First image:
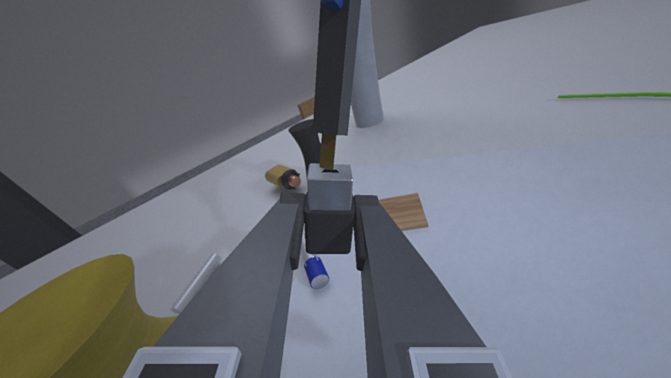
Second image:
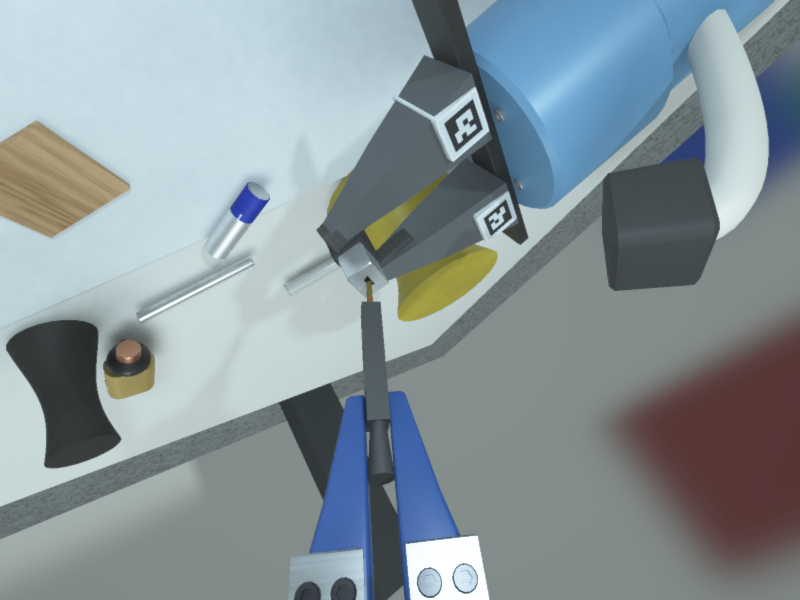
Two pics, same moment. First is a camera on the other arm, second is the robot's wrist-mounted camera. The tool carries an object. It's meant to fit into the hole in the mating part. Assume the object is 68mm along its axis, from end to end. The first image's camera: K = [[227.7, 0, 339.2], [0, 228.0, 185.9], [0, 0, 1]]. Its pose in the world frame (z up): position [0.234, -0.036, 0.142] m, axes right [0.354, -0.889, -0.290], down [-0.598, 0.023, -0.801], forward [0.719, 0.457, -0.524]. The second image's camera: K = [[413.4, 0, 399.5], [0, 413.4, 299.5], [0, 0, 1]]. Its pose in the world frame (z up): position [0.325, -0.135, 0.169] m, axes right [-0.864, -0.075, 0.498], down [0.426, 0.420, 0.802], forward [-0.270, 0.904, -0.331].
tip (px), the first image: [327, 168]
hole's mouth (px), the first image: [330, 171]
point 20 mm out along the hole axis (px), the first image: [332, 109]
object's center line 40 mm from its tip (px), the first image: [338, 32]
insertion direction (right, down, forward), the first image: [-0.05, 0.84, 0.54]
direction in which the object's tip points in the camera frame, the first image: [-0.09, 0.96, 0.26]
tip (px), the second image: [368, 285]
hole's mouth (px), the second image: [368, 281]
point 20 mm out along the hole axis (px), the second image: [388, 320]
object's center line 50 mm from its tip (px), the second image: [377, 414]
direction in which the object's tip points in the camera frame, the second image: [-0.10, -0.79, 0.61]
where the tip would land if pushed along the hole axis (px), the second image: [368, 284]
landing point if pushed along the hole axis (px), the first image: [327, 169]
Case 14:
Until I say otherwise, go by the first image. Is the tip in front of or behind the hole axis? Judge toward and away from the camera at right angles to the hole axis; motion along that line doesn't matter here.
behind
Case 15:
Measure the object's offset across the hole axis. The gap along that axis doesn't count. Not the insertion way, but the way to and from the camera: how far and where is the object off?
0.8 mm too far from the camera
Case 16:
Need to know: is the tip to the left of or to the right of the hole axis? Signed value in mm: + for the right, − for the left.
-1.0
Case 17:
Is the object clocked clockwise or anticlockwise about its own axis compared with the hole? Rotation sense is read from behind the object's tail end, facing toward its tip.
clockwise
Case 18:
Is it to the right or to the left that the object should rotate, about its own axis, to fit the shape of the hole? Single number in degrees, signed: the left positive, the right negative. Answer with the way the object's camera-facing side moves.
-32
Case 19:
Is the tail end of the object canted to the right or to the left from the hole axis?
right
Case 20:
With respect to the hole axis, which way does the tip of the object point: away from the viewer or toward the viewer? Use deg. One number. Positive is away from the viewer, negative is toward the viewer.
-17
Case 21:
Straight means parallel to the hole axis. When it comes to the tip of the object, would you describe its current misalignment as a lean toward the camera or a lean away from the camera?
Toward
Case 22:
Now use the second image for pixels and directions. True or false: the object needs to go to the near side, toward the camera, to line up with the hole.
True
